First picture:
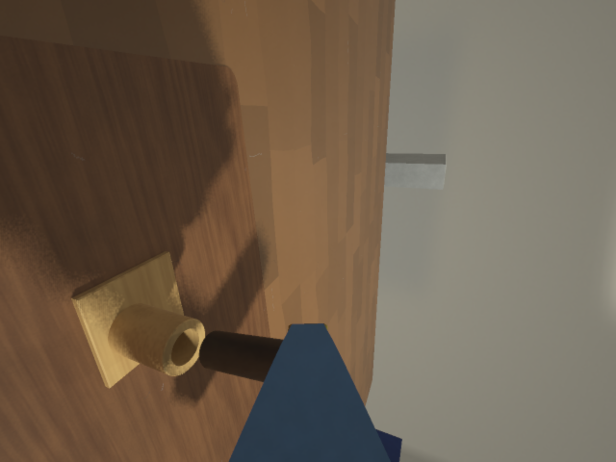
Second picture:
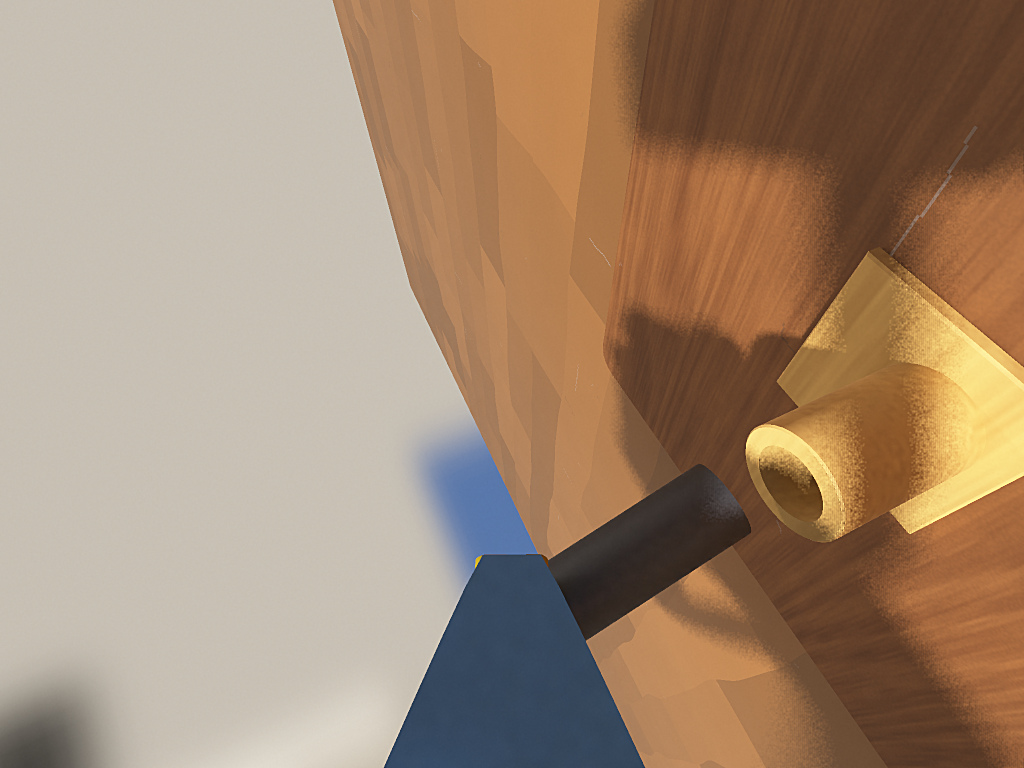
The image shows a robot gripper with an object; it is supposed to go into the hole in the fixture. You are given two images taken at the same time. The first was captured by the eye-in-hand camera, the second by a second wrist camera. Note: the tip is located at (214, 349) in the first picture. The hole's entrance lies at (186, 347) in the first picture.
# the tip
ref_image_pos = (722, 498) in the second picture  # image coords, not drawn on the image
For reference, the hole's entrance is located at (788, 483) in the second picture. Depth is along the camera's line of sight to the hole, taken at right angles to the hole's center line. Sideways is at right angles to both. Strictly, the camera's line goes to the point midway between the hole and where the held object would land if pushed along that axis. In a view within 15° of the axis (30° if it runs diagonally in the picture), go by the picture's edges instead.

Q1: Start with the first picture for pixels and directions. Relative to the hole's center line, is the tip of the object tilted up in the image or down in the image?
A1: Down
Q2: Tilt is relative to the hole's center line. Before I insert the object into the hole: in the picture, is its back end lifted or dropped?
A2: Lifted
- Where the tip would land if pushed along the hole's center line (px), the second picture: (777, 471)
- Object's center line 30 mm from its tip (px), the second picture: (584, 587)
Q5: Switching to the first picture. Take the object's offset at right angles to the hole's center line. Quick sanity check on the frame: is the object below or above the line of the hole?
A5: Above
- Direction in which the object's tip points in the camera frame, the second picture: [0.85, -0.53, 0.03]
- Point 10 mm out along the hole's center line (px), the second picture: (744, 505)
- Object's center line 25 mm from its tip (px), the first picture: (260, 358)
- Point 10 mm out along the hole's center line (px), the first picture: (204, 353)
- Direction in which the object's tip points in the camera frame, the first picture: [-0.85, 0.08, 0.52]
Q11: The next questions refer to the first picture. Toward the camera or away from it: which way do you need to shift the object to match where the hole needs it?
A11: Toward
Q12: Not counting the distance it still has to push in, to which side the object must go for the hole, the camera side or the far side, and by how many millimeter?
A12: To the camera side, 1 mm.
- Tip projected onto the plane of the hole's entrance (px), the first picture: (190, 341)
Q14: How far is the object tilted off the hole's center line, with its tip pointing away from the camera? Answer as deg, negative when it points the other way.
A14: 13
